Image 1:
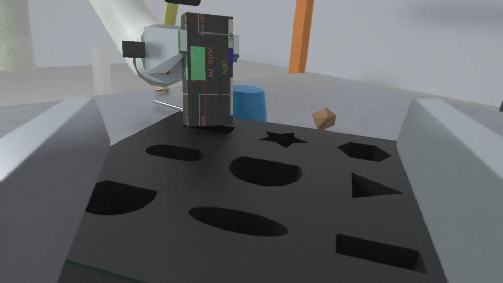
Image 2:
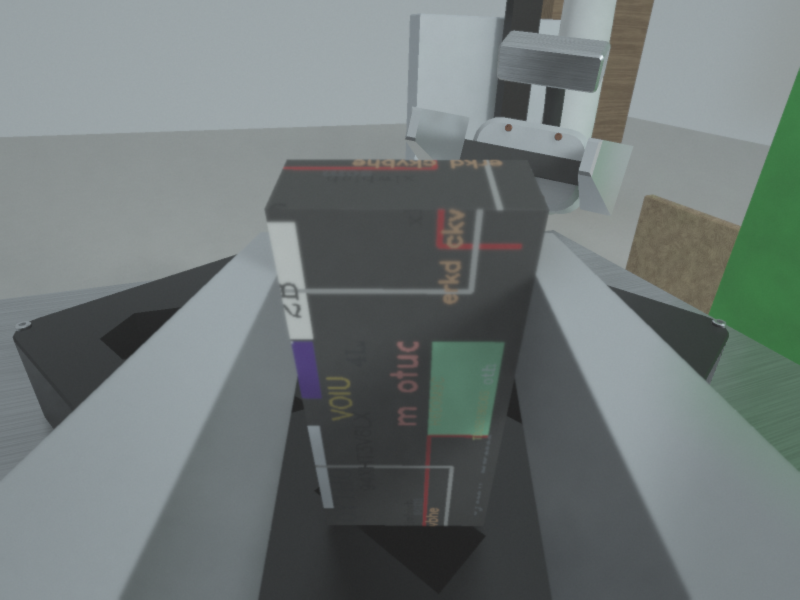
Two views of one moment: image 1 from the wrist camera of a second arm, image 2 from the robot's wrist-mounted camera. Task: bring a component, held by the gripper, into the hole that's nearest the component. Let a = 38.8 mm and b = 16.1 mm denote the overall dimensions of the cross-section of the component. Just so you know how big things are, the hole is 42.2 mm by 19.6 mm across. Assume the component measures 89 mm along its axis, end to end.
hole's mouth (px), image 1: (209, 127)
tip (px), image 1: (208, 124)
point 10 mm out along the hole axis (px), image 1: (209, 116)
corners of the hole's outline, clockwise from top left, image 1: (182, 126), (192, 120), (235, 127), (228, 134)
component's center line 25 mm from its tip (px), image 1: (207, 95)
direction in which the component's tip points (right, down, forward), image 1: [-0.01, 0.98, 0.17]
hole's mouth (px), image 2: (396, 512)
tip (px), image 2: (405, 495)
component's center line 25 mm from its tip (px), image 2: (405, 437)
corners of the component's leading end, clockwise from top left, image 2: (334, 467), (476, 467), (483, 526), (327, 525)
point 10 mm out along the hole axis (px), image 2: (397, 485)
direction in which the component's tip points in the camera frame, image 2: [0.00, 0.77, 0.63]
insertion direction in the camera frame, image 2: [-0.03, 0.88, 0.47]
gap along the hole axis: 3.3 mm
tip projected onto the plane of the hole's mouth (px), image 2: (405, 503)
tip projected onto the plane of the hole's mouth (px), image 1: (208, 128)

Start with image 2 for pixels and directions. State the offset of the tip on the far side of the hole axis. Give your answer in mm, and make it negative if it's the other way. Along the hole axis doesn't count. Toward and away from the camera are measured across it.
2.8

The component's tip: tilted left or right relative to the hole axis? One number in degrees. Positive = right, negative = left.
1

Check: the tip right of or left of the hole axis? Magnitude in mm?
2.1 mm right

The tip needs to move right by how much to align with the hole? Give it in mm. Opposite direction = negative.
-2.1

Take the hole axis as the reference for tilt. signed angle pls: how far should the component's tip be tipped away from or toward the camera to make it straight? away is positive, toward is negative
-11°

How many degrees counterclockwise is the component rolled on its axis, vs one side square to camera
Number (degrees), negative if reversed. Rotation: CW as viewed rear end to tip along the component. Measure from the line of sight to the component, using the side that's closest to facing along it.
0

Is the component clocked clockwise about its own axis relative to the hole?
no

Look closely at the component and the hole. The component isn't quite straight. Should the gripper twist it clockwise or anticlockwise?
clockwise
